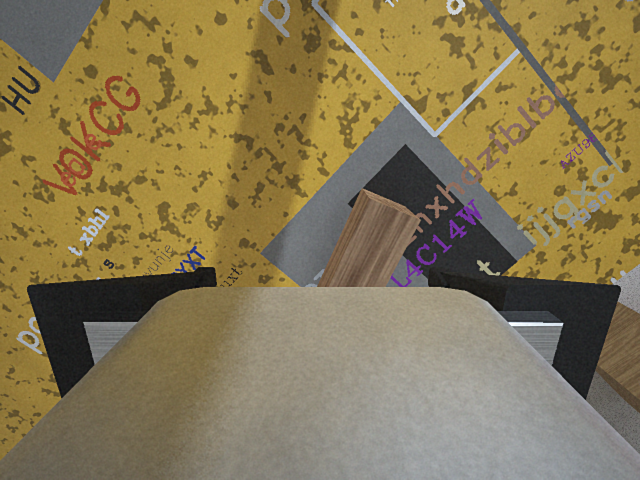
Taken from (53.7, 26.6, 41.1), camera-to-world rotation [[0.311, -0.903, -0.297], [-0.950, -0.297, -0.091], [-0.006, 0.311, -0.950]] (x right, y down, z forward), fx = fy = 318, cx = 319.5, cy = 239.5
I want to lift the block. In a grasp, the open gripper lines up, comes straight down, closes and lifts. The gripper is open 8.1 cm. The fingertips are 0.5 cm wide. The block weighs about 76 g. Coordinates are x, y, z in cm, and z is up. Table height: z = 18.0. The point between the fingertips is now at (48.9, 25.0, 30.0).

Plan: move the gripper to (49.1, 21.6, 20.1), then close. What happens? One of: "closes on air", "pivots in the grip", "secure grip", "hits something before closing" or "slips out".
secure grip

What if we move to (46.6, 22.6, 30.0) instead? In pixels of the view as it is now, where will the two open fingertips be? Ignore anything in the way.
(260, 340) and (458, 340)

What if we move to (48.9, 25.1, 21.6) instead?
(255, 219) and (383, 219)
